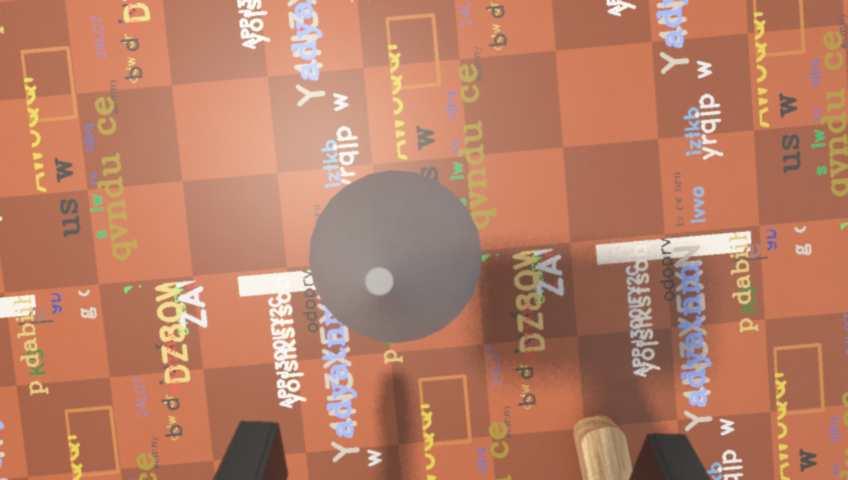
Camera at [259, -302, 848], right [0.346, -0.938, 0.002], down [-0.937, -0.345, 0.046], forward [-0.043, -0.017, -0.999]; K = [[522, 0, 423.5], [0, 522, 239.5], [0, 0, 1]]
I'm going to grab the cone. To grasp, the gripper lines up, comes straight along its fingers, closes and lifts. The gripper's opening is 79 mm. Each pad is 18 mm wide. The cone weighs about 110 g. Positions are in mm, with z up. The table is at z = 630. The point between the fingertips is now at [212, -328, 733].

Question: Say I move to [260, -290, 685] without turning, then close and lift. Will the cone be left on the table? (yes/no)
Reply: yes

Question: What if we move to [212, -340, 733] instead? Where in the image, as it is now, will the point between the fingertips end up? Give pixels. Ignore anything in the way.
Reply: [509, 471]

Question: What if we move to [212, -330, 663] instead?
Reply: [450, 366]
